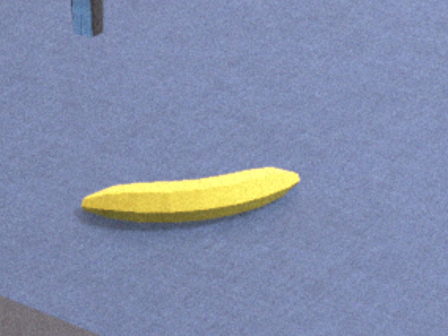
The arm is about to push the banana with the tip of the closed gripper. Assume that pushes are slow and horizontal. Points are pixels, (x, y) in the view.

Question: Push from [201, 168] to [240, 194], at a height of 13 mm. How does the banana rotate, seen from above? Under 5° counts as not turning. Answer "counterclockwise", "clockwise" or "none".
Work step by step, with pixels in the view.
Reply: In the view, it goes mostly right.
The center of mass is at [197, 196].
The push's line passes above the center of mass.
Pushing right, above the center of mass, turns it clockwise.
Answer: clockwise
